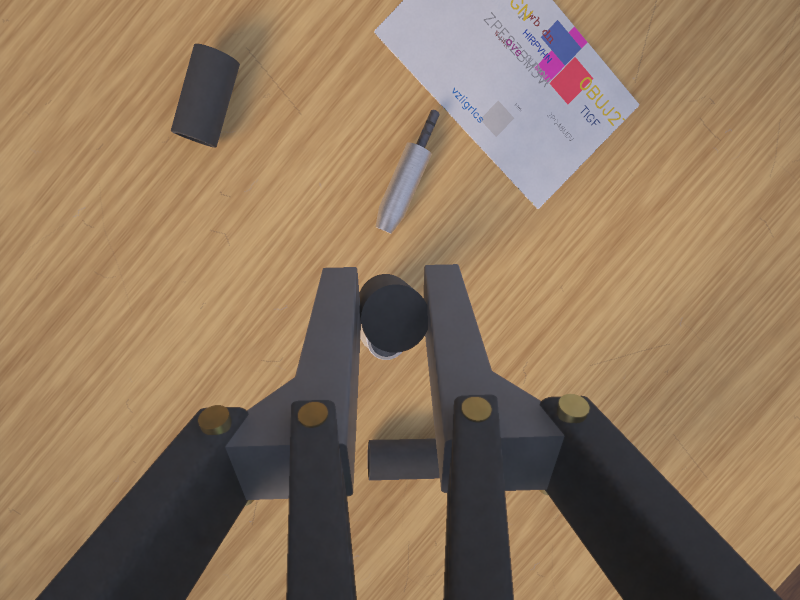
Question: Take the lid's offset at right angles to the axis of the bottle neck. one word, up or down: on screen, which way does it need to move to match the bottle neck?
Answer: down
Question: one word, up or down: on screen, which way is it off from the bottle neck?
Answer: up
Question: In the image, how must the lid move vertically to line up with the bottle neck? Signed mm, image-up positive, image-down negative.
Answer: -11.5 mm
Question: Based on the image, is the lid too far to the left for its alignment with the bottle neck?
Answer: Yes
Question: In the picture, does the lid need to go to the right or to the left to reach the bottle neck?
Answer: It needs to go to the right.
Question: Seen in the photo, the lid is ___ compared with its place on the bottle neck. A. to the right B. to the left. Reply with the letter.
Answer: B
